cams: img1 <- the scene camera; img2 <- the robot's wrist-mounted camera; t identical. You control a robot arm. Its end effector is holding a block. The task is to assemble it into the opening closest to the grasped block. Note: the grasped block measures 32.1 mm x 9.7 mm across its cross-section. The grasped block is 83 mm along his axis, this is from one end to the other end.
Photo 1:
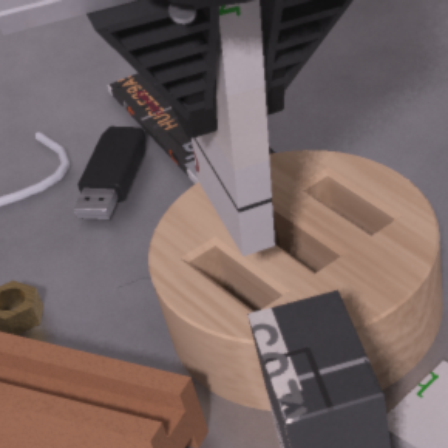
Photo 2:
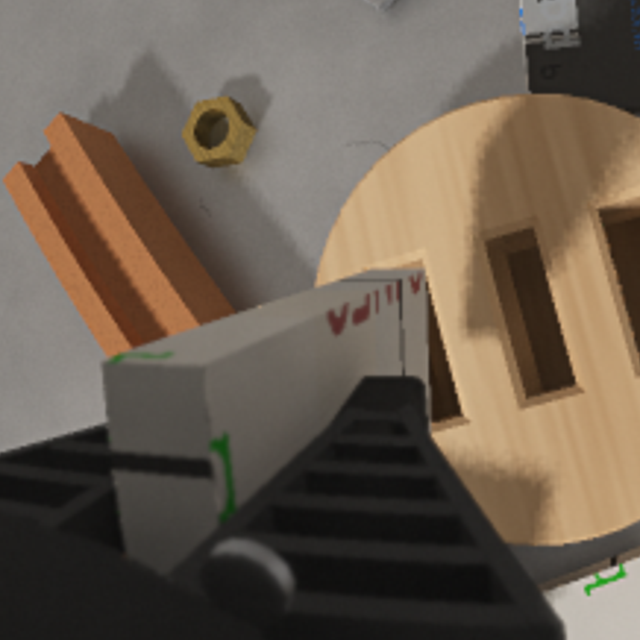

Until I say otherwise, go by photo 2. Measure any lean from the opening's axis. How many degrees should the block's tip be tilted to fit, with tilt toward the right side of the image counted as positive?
3°
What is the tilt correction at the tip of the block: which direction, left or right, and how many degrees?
Right, 3°
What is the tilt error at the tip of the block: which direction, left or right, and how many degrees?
Left, 3°
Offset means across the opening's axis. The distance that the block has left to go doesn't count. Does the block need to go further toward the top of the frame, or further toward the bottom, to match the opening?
Further toward the top
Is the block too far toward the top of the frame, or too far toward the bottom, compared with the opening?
Too far toward the bottom
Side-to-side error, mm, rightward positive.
4 mm
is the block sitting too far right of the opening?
yes
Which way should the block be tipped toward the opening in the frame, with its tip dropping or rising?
dropping
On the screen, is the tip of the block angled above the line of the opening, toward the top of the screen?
Yes
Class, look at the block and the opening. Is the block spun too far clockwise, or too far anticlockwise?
clockwise
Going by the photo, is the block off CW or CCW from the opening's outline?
It's off 16° CW.
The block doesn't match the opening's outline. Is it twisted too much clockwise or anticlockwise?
clockwise
